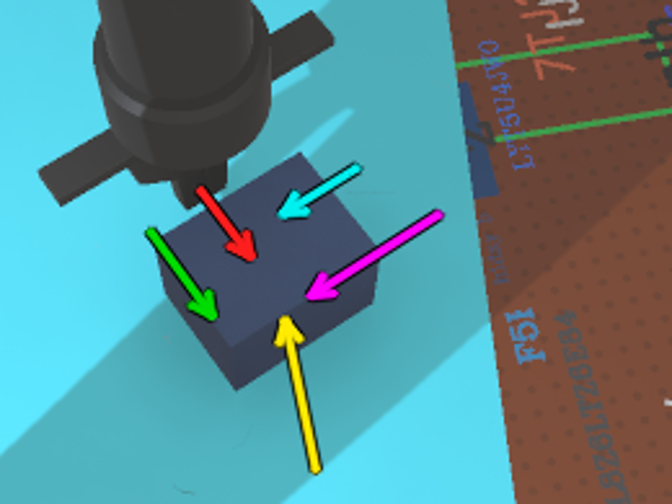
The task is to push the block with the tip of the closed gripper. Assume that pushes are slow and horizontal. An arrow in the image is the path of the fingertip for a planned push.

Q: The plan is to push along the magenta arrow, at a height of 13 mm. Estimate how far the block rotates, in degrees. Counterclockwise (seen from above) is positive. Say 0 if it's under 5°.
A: -22
